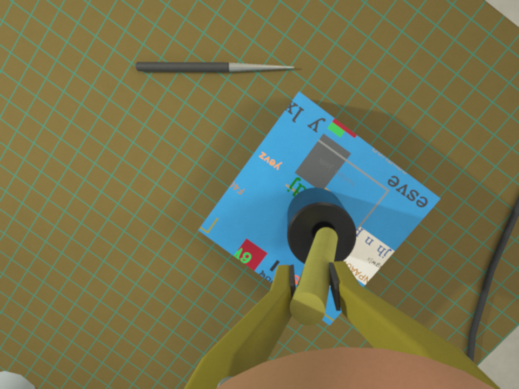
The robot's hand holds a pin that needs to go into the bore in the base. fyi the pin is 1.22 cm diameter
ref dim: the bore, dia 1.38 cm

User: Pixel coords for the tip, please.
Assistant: (326, 237)

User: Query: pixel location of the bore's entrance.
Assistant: (323, 233)

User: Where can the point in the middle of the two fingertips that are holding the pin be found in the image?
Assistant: (312, 276)

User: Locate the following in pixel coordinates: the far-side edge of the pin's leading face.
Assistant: (329, 248)

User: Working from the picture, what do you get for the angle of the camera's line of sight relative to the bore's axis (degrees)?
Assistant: 17.2°

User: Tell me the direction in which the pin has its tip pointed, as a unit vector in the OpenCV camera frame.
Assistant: [0.26, -0.18, 0.95]

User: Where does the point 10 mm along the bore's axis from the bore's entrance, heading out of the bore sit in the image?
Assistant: (325, 238)

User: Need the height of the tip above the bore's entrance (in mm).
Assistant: 9.7 mm

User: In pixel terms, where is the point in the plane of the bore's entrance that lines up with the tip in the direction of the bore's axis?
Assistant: (324, 233)

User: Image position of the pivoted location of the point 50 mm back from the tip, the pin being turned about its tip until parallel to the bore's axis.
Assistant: (338, 272)

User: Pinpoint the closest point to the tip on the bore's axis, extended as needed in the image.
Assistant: (325, 238)

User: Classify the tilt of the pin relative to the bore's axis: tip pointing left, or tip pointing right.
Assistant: Right

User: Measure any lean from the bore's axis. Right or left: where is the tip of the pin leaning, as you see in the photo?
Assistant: right
